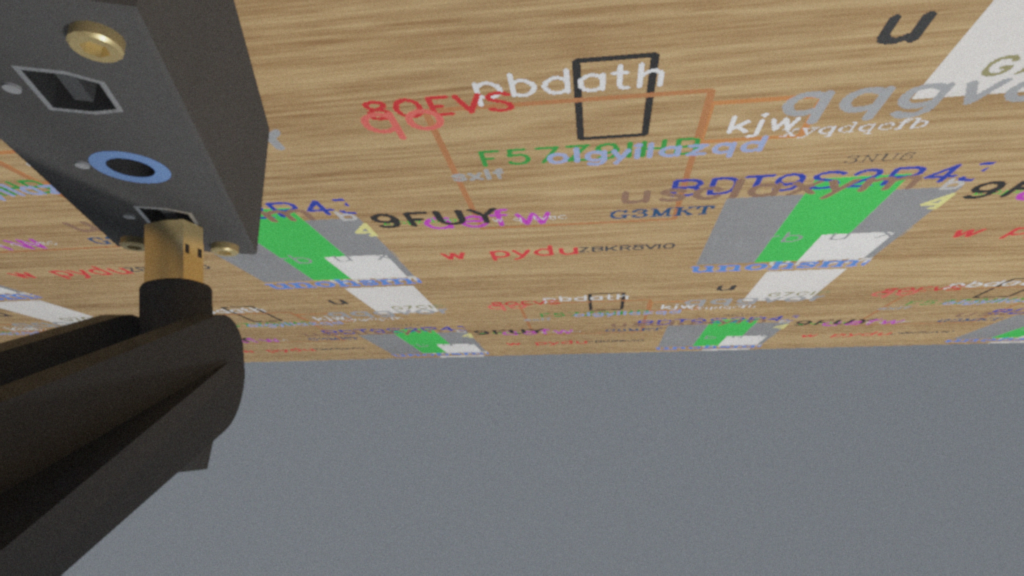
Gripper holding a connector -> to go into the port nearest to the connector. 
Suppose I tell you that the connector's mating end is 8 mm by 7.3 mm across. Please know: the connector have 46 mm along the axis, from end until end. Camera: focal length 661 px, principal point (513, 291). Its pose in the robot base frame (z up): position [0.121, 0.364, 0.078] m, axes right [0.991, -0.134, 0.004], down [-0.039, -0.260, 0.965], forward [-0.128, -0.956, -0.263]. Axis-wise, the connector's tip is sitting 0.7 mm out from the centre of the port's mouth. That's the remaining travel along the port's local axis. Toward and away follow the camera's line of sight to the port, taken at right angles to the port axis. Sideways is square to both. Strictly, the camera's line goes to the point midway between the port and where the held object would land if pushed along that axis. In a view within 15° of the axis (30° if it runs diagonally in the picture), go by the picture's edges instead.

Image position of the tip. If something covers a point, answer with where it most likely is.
(176, 225)
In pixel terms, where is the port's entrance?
(169, 218)
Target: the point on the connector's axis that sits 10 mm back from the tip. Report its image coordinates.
(176, 276)
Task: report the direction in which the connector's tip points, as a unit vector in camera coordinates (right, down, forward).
[-0.11, -0.97, 0.22]
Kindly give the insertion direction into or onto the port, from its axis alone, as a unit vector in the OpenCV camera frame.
[0.00, -0.96, 0.26]
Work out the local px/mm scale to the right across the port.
6.0
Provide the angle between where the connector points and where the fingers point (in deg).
69
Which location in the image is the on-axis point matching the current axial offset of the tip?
(168, 221)
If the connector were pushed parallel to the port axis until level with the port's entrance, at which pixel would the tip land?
(177, 222)
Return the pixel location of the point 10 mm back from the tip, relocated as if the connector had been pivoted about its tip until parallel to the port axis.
(169, 275)
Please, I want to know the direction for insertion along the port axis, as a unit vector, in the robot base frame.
[0.00, 0.00, -1.00]
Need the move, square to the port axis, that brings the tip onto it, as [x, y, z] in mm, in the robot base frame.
[0.1, 2.5, 0.0]
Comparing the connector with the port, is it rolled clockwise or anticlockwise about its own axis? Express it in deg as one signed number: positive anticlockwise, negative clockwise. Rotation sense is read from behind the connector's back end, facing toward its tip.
25
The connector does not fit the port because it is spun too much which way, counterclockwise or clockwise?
counterclockwise
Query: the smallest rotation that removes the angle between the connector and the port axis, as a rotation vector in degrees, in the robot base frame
[-3, -6, 0]
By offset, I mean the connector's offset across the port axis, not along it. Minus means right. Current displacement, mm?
-1.4 mm
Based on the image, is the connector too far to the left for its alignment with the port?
No
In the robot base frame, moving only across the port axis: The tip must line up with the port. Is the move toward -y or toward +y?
+y
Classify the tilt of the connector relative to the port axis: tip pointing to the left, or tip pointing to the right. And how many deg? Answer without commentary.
7° left
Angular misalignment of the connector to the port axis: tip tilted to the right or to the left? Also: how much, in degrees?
7° left
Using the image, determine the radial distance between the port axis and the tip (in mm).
2.5
